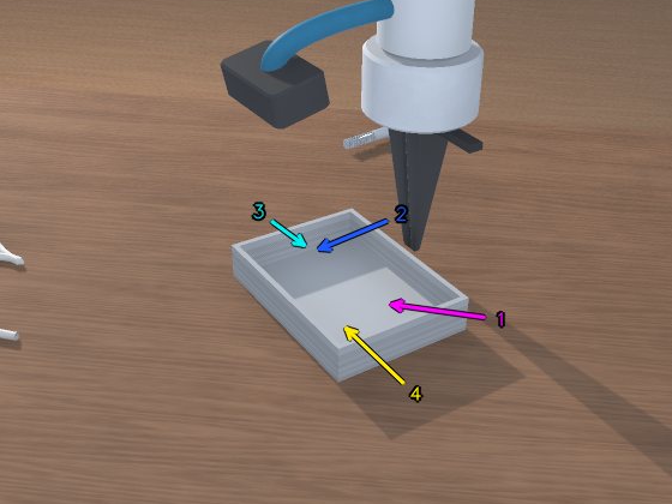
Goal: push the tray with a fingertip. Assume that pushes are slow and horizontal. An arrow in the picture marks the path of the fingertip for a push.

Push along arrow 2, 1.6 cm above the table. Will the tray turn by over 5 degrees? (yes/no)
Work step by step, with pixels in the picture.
The push goes from (386, 221) to (319, 248).
In the picture, it goes mostly left.
The center of mass is at (345, 292). Projected to the push's height, it's at (345, 282).
The push's line passes above the center of mass.
Pushing left, above the center of mass, turns it counterclockwise.
Answer: yes
